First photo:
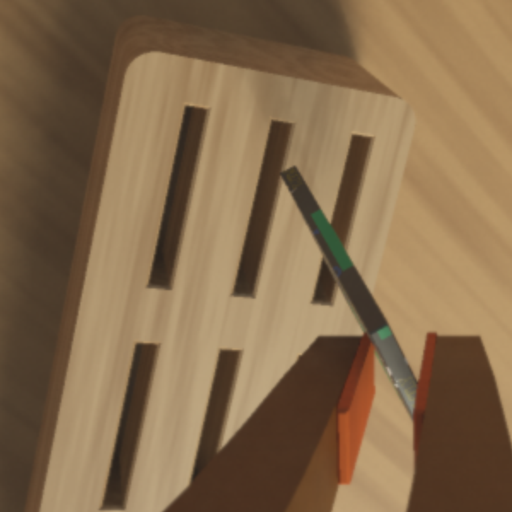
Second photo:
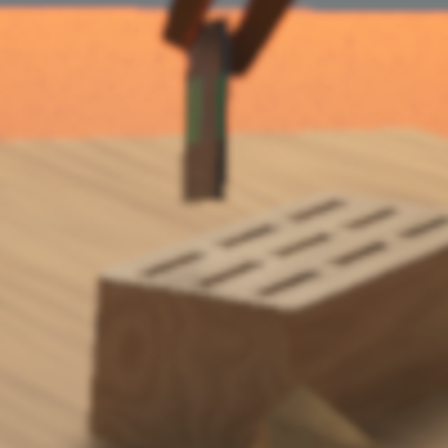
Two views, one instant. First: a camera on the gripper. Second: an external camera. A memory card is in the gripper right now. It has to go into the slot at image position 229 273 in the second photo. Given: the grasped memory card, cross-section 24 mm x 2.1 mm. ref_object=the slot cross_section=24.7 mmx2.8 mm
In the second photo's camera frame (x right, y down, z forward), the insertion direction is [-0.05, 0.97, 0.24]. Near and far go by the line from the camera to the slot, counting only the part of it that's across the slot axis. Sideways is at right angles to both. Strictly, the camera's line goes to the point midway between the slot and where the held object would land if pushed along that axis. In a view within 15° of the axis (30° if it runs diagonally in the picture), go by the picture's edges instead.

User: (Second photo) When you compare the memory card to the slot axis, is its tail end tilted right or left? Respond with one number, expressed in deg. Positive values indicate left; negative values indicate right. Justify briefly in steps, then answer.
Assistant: Leading end at (203, 202)
30 mm back along its center line: (208, 31)
If it were straight, that would be at (216, 33)
The difference has a component of 8.3 px left
At about 5.73 px/mm, that's 8.3 / 5.73 = 1.4 mm
Its tail end leans asin(1.4 / 30) = 3° that way, so its leading end points right
Final answer: 3

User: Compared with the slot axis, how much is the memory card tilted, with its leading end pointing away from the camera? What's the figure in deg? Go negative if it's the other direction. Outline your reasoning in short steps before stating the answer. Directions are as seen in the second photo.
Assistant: If it were straight, the memory card would be seen about 79° from end-on
It's seen about 92° from end-on
Its tail end leans 92 - 79 = 13° away from the camera, so its leading end points toward the camera
Final answer: -13

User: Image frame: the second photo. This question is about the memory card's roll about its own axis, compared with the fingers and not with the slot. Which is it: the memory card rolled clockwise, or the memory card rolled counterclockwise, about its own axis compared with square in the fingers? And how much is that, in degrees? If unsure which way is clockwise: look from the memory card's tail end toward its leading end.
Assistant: Counterclockwise, 17°

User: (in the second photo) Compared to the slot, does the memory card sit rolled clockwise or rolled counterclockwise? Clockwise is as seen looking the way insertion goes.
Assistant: Counterclockwise

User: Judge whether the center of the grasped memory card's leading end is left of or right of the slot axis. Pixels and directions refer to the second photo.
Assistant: Left

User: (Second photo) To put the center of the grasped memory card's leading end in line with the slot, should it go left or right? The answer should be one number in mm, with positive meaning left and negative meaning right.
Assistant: -5.5

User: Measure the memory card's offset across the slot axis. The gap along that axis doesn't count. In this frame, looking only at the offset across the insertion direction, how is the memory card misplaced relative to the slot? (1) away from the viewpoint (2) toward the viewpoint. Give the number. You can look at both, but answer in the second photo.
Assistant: 1
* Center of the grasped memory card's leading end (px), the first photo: (323, 239)
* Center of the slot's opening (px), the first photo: (262, 209)
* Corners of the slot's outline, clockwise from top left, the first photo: (271, 120), (292, 123), (253, 295), (232, 293)
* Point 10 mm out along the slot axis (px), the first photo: (275, 236)
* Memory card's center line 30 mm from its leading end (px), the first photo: (411, 394)
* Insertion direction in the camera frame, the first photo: [-0.36, -0.27, 0.89]
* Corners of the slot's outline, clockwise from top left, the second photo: (192, 283), (250, 261), (264, 263), (207, 285)
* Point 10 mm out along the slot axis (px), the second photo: (233, 217)
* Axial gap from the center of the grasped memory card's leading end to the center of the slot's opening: 12.2 mm
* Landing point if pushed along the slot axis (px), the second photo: (198, 269)
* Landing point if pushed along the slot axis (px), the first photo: (304, 208)
